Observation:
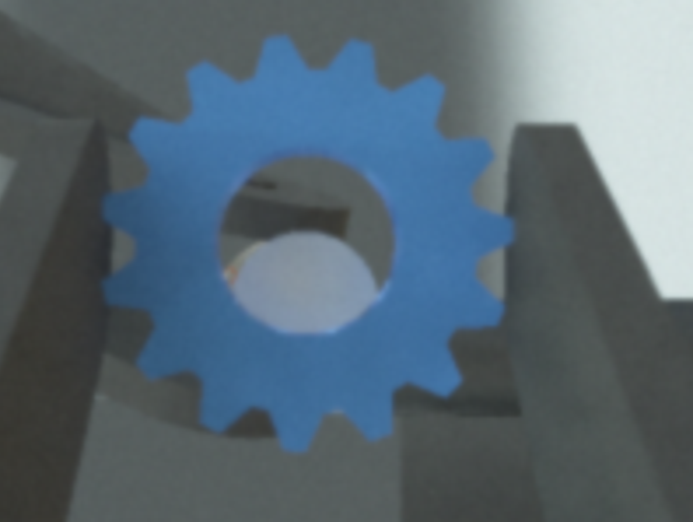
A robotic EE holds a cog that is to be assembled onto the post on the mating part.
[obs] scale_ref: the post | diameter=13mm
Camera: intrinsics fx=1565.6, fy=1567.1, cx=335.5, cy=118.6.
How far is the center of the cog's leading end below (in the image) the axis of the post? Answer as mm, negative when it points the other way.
-4.9
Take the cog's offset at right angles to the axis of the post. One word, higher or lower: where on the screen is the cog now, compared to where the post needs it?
higher
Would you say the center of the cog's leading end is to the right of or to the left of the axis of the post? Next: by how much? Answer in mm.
left, 0.1 mm
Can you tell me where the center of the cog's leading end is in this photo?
[306, 243]
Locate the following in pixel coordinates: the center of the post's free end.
[304, 306]
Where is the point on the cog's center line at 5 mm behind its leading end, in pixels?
[306, 241]
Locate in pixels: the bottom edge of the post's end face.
[304, 381]
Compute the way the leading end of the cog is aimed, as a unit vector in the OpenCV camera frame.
[-0.02, 0.11, 0.99]
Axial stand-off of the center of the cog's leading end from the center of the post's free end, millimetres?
Hard to tell from nearly end-on: about 7 to 22 mm. A look from the side would help.
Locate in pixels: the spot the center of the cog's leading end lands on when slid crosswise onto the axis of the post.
[308, 304]
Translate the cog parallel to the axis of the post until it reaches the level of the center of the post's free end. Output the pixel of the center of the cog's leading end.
[303, 250]
